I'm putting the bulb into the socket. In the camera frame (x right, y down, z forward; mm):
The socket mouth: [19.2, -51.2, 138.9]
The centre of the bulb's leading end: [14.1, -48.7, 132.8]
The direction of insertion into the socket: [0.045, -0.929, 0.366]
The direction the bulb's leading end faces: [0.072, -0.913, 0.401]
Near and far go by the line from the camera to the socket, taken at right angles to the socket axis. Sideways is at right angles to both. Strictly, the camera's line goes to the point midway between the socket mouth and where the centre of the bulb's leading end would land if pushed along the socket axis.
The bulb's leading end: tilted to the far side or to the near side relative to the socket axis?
far side

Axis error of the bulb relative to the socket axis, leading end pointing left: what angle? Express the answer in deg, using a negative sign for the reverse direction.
-1

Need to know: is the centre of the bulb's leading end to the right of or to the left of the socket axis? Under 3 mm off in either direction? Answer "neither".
left

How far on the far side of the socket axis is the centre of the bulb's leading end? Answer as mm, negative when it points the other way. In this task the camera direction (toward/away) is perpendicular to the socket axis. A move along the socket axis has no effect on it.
-5.3
